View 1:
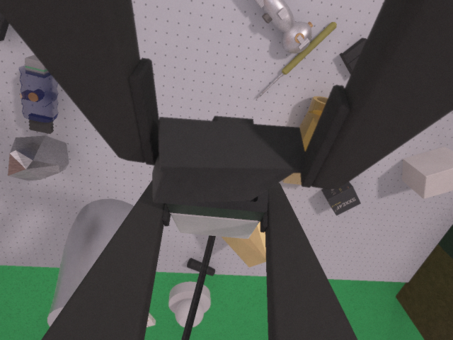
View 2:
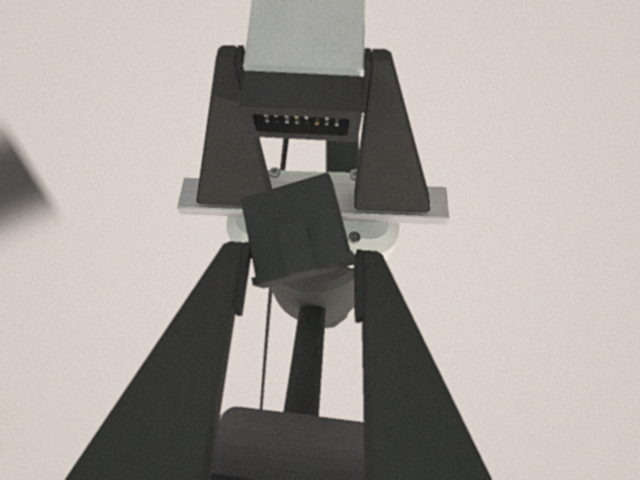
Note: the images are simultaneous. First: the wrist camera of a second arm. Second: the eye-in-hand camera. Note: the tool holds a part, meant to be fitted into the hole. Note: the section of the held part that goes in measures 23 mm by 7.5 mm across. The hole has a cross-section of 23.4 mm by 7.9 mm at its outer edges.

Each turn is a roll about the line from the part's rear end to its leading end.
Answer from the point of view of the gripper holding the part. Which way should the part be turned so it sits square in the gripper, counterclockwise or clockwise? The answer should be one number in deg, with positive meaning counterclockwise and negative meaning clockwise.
-15
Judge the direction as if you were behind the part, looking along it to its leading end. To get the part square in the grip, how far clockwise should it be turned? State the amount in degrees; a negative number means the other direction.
15
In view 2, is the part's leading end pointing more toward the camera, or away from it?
Away
